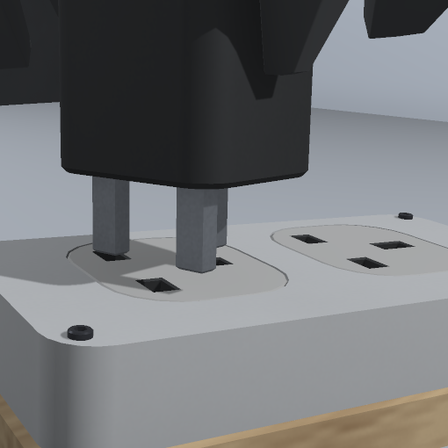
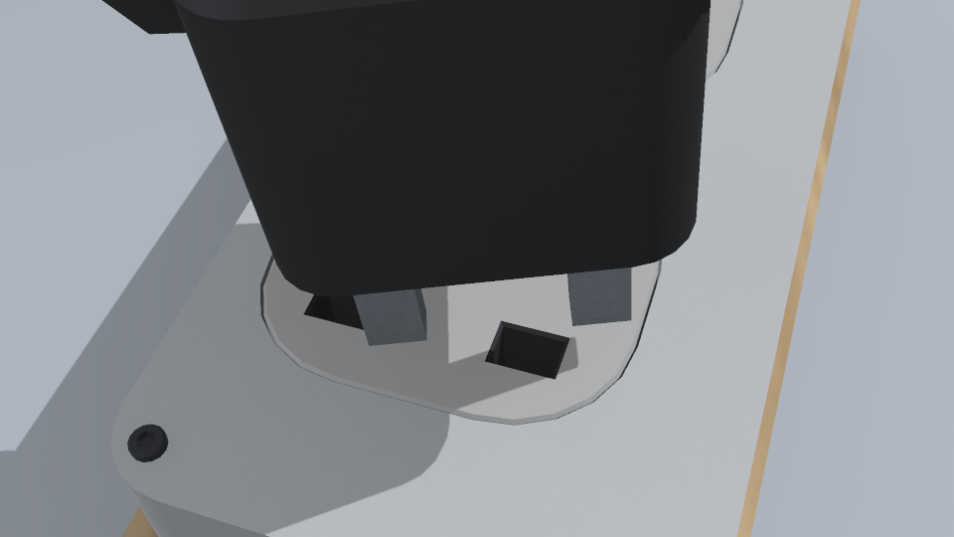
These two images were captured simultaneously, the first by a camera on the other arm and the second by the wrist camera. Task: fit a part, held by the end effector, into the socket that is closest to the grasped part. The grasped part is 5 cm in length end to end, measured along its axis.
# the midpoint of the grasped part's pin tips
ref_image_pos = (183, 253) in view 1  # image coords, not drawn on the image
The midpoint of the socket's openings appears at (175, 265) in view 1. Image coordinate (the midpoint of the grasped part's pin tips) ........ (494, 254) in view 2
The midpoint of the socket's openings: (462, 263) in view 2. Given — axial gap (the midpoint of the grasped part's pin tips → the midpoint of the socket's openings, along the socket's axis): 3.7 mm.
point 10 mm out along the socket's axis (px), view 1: (177, 218)
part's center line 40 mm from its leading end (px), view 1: (186, 48)
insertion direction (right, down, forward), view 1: [-0.06, 0.96, 0.26]
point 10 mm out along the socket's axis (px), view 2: (457, 206)
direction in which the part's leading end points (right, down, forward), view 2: [0.11, 0.63, 0.77]
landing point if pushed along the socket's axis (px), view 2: (495, 275)
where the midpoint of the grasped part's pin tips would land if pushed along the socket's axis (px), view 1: (182, 271)

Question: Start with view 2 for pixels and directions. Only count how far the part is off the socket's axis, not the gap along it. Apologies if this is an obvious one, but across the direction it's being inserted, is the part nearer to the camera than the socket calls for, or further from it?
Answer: nearer

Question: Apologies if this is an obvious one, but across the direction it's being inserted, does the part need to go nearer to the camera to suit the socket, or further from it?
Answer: further

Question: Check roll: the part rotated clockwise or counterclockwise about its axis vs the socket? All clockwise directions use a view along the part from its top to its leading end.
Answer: counterclockwise

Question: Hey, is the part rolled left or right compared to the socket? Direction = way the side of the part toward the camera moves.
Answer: right

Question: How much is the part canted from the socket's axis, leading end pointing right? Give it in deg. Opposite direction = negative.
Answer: 3.5

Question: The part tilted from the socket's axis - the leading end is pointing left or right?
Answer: right

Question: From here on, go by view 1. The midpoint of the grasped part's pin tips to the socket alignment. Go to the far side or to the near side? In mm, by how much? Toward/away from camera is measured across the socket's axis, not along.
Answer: far side, 4.0 mm

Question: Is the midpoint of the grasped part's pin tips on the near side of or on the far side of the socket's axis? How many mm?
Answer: near side, 4.0 mm
